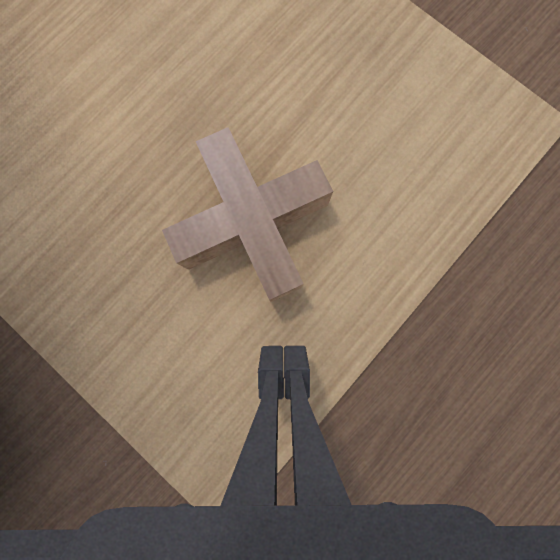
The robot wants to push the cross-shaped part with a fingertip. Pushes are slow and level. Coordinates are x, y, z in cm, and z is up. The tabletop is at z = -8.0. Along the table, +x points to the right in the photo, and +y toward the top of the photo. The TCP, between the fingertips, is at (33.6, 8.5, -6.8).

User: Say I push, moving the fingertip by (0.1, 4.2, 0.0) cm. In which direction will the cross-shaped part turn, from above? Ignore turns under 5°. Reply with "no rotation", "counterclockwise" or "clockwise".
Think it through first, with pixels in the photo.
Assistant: The push goes from (283, 359) to (286, 263).
In the photo, it goes mostly up.
The center of mass is at (250, 217).
The push's line passes right of the center of mass.
Pushing up, right of the center of mass, turns it counterclockwise.
Answer: counterclockwise

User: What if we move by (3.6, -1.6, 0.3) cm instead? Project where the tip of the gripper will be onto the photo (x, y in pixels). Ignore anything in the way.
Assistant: (368, 399)
